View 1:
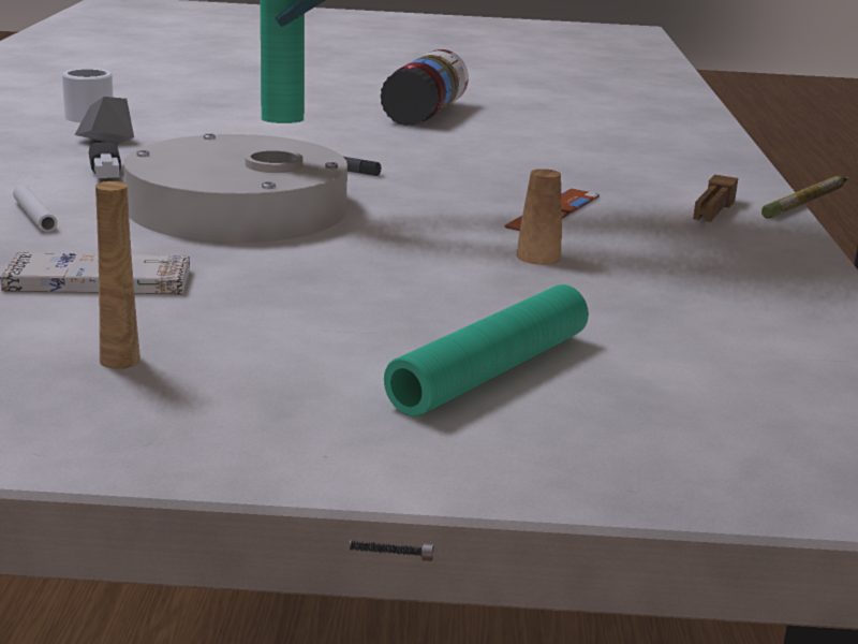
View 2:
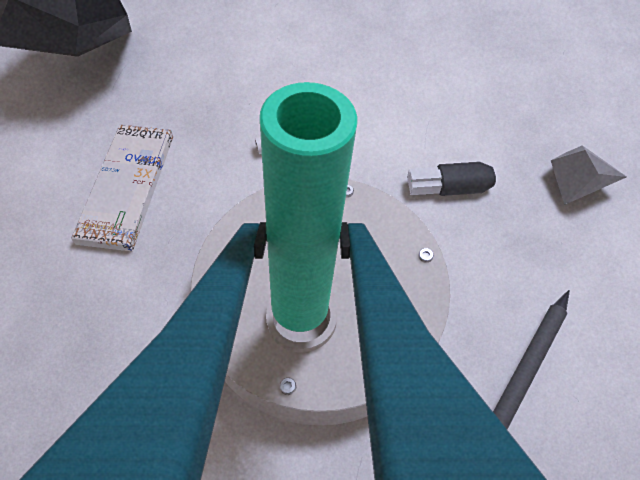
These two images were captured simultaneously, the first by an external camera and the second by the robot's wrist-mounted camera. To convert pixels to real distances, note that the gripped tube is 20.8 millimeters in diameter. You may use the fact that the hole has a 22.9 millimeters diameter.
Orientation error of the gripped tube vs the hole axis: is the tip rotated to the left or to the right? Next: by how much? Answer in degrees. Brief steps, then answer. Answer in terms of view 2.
Tip at (299, 305)
50 mm back along its center line: (303, 234)
If it were straight, that would be at (294, 234)
The difference has a component of 8.8 px to the right
At about 3.5 px/mm, that's 8.8 / 3.5 = 2.5 mm
Its back end leans asin(2.5 / 50) = 3° that way, so its tip points to the left
So: 3 degrees left

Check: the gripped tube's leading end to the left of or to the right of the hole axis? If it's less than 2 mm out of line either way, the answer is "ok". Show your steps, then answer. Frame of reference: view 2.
Tip at (299, 305), hole at (301, 314)
Gap along the axis ≈ 18.5 mm
Pushed straight in, it lands at (301, 324)
Its miss has a component of 0.9 px to the left
Scale that way ≈ 2.54 px/mm
Offset = 0.9 / 2.54 = 0.4 mm
So: ok

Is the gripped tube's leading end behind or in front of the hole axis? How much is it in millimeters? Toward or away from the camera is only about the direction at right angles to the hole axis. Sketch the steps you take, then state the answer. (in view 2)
View 2: tip at (299, 305), hole at (301, 314)
View 1: tip at (282, 119), hole at (274, 156)
Let g be the gap along the axis, d the offset away from view 2's camera, and s the offset to the right in view 2
s ≈ -0.4 mm
In view 2 it looks 3.5 mm out along the axis: 0.39 g + 0.92 d = 3.5
In view 1 it looks 18.0 mm out along the axis: 0.97 g - 0.05 d + 0.26 s = 18.0
Solving: g = 18.5 mm, d = -4.0 mm
So: 4.0 mm in front
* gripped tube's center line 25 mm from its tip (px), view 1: (282, 67)
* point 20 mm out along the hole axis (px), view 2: (300, 293)
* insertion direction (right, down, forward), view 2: [0.00, 0.51, 0.86]
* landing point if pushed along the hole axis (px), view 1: (282, 156)

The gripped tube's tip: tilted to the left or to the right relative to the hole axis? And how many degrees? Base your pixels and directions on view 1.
0 degrees
